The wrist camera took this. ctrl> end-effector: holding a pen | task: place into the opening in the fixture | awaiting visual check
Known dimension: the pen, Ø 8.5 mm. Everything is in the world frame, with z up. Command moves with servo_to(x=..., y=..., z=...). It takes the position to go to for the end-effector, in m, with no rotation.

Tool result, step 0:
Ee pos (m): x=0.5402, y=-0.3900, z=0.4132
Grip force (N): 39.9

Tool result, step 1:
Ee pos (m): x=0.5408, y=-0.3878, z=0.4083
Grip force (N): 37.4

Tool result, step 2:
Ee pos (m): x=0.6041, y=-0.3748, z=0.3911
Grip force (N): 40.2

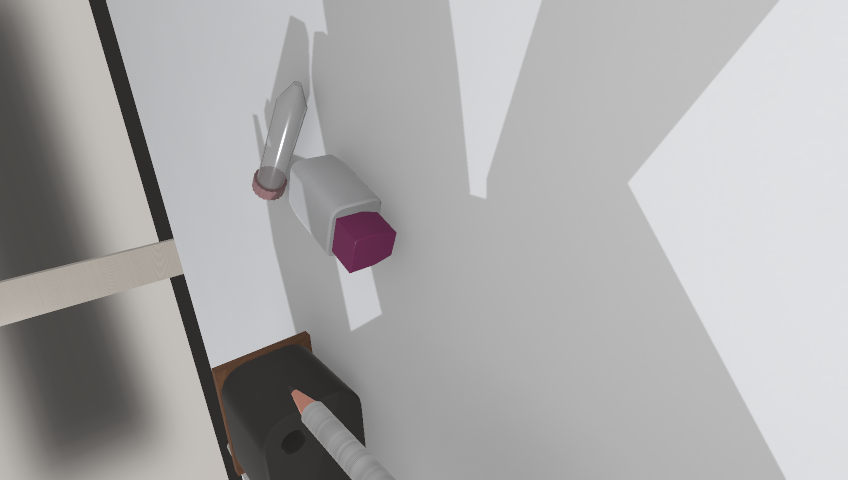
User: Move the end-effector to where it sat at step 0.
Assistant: servo_to(x=0.5402, y=-0.3900, z=0.4132)
